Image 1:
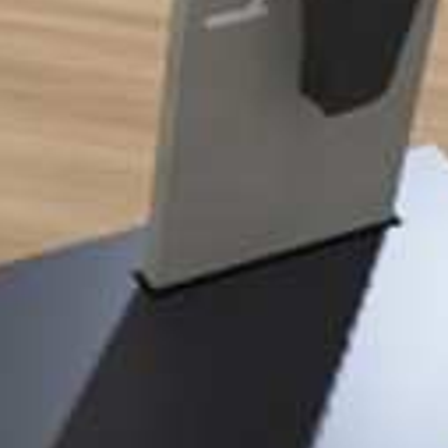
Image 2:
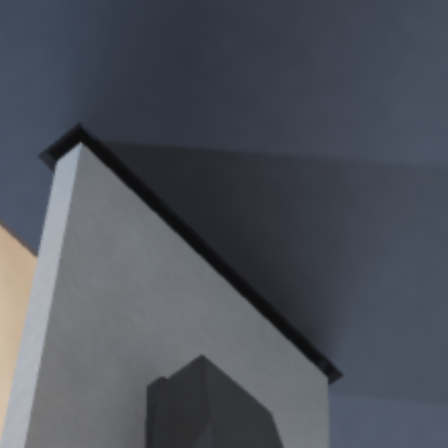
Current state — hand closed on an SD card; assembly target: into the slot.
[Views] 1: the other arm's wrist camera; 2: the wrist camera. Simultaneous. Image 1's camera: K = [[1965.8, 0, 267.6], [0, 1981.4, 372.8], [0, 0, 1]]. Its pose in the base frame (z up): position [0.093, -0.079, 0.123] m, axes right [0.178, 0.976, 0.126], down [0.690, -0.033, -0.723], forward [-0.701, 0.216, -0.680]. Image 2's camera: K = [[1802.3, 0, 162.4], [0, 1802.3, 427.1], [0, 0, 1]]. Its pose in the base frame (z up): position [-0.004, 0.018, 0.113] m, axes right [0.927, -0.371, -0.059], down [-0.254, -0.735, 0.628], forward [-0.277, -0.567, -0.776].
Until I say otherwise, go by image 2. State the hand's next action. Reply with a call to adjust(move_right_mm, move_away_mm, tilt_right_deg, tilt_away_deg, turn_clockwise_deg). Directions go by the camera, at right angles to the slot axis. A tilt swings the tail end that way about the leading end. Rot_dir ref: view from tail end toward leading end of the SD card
adjust(-0.1, -0.1, 0, 0, 0)
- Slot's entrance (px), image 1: (271,247)
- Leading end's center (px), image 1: (270,246)
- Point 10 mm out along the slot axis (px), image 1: (287,154)
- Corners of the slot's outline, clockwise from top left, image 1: (136,274), (381,202), (399,222), (153,296)
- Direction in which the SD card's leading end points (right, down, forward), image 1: [-0.13, 0.72, 0.68]
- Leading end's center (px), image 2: (198,272)
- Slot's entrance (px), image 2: (196,270)
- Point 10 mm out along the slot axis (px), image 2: (189,362)
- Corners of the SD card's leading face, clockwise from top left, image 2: (57,160), (81,140), (327,376), (304,392)
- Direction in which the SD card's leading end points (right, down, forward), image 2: [0.06, -0.63, 0.78]
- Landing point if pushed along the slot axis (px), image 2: (198,271)
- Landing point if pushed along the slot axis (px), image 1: (270,248)
